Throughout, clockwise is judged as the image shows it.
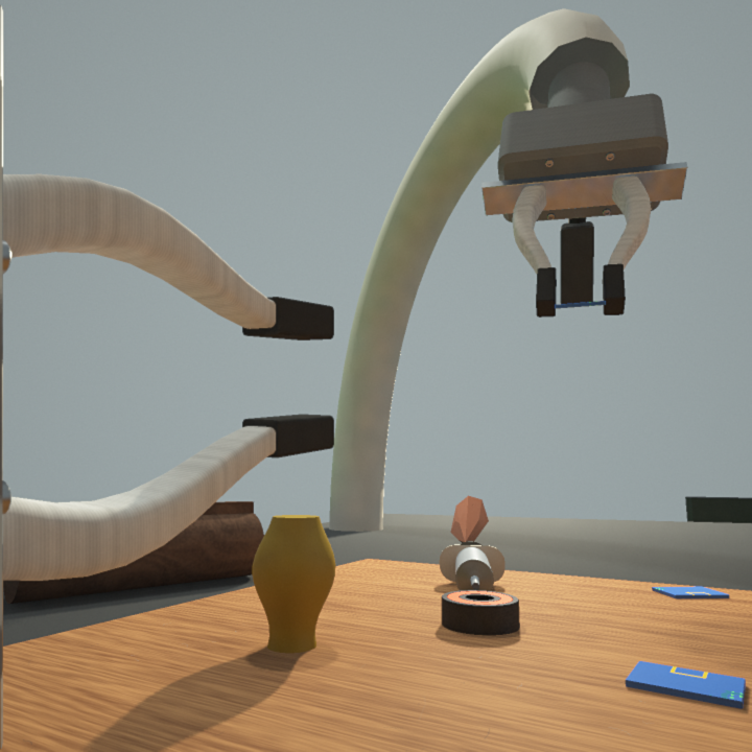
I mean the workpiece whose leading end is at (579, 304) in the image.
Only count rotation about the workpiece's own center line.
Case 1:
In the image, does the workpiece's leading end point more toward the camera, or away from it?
toward
